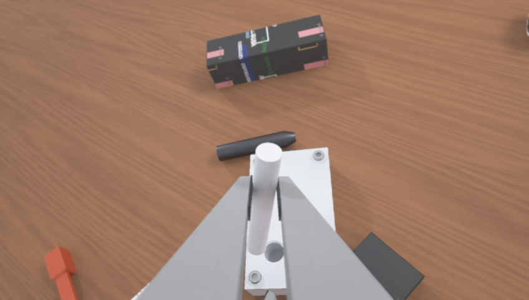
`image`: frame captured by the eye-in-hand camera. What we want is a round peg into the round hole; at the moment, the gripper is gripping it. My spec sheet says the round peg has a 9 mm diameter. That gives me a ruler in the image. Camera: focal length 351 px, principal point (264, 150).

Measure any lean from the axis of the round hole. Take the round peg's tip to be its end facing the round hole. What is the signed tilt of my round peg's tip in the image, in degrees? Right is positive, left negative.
-16.8°
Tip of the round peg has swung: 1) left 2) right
1
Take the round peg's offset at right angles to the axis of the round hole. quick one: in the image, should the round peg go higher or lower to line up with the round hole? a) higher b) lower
a
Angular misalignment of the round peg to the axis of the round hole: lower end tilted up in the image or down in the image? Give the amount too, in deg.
down, 13.8°
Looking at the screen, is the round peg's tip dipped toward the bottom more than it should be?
Yes
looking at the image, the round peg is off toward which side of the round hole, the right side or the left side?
the left side
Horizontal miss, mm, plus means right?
-3.5 mm
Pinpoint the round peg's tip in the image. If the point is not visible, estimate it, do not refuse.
(256, 246)
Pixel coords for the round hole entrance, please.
(273, 251)
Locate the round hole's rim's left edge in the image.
(263, 252)
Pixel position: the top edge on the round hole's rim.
(273, 241)
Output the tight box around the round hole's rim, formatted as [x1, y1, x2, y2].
[263, 241, 283, 262]
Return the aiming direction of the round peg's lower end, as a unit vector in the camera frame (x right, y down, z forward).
[-0.09, 0.71, 0.70]
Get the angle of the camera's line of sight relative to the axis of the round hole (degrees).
19.0°
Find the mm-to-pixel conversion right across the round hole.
1.9
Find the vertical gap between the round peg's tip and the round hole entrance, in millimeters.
24.0 mm
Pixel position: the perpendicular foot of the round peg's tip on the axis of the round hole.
(263, 237)
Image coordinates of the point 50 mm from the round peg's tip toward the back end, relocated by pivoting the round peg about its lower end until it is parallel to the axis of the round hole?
(222, 204)
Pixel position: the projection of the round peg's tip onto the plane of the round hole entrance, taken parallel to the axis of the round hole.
(267, 259)
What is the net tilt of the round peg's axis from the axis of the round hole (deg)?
22.0°
